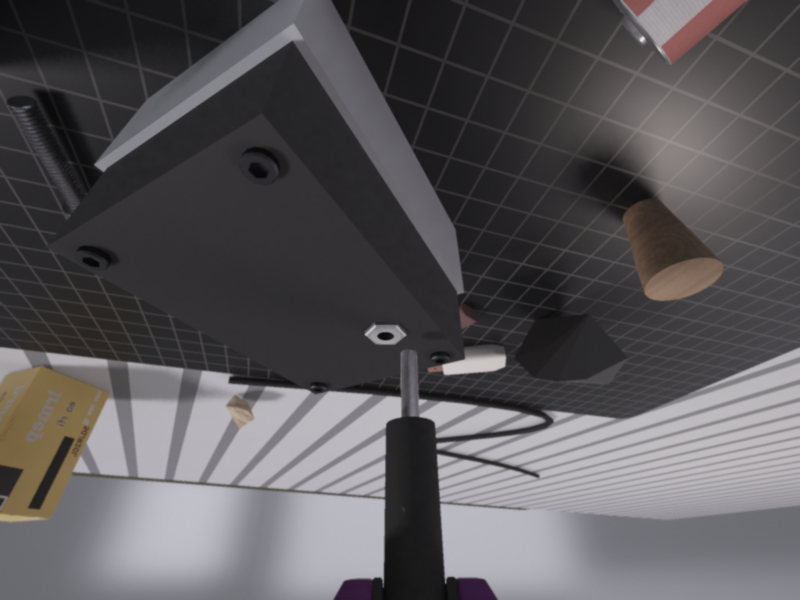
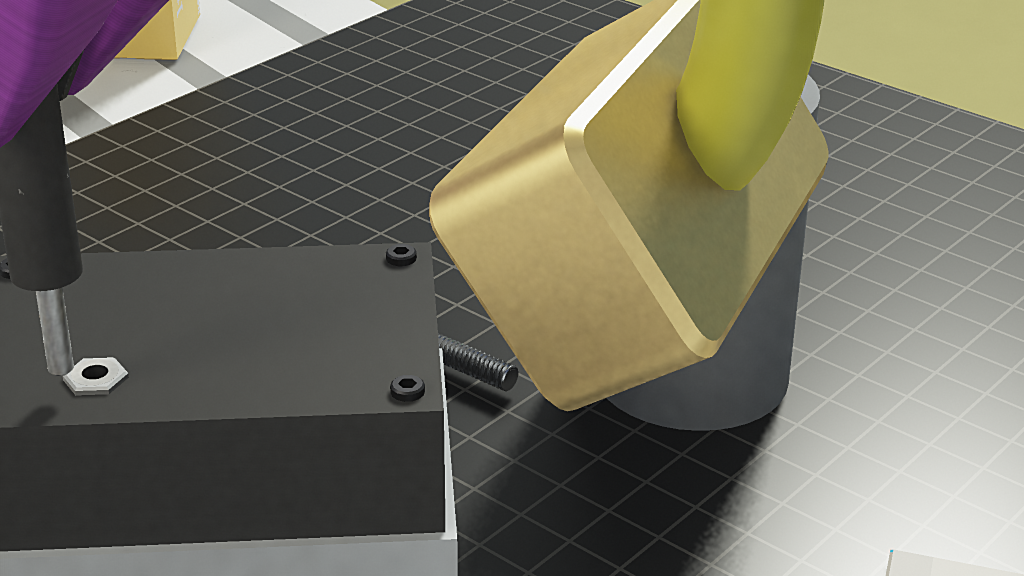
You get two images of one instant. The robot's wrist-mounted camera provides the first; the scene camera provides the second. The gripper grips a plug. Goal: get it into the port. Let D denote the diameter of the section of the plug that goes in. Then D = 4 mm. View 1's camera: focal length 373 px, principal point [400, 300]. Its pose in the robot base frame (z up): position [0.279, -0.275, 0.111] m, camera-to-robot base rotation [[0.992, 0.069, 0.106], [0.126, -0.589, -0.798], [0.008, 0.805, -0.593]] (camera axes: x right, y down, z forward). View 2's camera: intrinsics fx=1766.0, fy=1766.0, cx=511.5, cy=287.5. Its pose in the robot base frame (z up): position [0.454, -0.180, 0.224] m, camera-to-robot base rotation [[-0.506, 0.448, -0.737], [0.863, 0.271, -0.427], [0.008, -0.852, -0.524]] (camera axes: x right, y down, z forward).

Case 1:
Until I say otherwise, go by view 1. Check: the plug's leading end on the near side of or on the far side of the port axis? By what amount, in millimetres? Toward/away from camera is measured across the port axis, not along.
Far side, 1.9 mm
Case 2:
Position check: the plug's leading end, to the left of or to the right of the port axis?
Right
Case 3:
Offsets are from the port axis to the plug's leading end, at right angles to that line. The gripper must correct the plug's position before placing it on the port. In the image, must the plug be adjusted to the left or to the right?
To the left
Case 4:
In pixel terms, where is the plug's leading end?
[408, 351]
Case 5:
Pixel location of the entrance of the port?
[385, 336]
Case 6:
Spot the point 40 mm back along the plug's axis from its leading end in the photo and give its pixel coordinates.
[413, 545]
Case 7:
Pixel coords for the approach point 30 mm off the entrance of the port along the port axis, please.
[383, 466]
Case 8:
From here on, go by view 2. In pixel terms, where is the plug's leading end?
[61, 371]
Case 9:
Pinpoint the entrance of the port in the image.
[95, 372]
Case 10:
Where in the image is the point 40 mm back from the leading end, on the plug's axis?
[26, 142]
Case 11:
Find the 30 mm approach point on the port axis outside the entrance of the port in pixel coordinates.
[72, 207]
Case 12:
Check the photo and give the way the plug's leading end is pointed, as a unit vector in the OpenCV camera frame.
[-0.01, 0.85, 0.52]
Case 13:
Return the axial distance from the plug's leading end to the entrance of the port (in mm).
3.2 mm
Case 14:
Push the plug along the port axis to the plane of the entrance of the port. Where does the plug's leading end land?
[64, 388]
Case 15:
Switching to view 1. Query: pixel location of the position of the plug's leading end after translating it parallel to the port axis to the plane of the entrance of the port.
[408, 339]
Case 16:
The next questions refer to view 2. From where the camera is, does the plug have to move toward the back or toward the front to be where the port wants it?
back
